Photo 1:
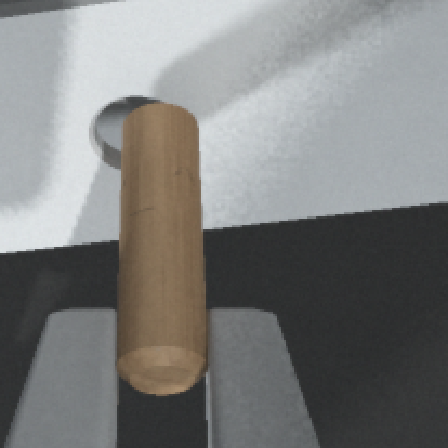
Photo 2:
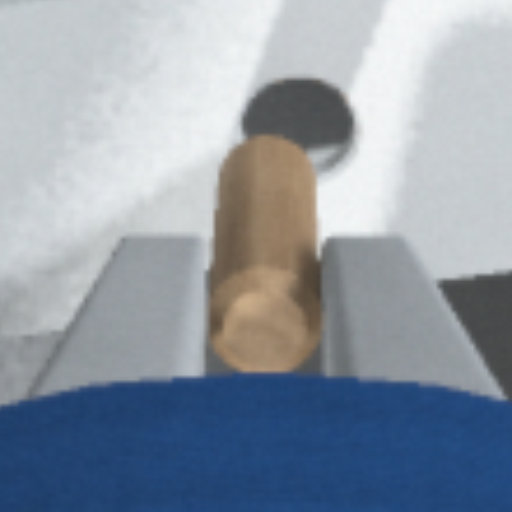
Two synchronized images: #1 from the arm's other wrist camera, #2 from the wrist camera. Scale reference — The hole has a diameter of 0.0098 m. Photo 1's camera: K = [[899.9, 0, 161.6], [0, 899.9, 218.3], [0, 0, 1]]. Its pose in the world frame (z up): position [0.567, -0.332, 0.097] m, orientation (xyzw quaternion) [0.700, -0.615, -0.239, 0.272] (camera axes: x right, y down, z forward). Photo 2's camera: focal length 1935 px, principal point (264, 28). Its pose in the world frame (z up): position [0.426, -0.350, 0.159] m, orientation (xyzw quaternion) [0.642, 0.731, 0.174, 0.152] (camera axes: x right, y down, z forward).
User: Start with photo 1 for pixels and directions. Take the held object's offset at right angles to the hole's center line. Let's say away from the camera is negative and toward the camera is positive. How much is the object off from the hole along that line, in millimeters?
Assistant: +3 mm
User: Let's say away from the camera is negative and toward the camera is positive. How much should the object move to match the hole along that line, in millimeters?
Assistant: -3 mm
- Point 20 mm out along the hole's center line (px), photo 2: (301, 265)
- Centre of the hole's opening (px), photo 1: (137, 135)
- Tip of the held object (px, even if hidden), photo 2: (266, 177)
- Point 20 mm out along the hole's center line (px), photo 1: (132, 262)
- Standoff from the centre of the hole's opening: 2 mm
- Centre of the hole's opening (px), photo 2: (297, 132)
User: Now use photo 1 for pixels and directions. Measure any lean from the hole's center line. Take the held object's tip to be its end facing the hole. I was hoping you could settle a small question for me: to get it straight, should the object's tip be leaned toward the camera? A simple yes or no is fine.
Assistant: No
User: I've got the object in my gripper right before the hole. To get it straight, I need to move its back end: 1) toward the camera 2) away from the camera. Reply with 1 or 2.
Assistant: 1
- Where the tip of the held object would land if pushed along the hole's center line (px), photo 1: (160, 111)
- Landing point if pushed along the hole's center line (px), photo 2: (266, 166)
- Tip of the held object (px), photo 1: (160, 121)
